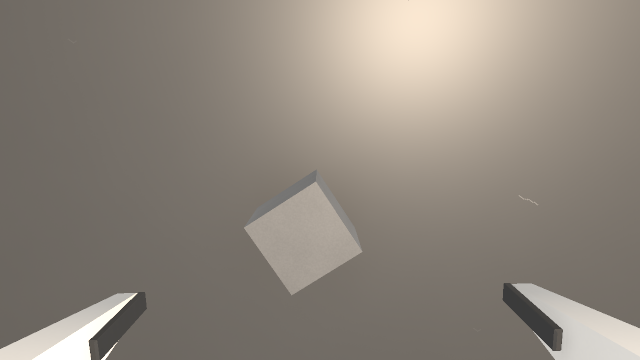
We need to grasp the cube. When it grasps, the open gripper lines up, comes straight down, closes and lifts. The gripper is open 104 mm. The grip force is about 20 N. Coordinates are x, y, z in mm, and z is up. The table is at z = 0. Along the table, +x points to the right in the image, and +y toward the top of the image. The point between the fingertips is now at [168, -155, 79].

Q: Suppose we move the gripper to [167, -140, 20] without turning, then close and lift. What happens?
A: It slips out as the fingers close.
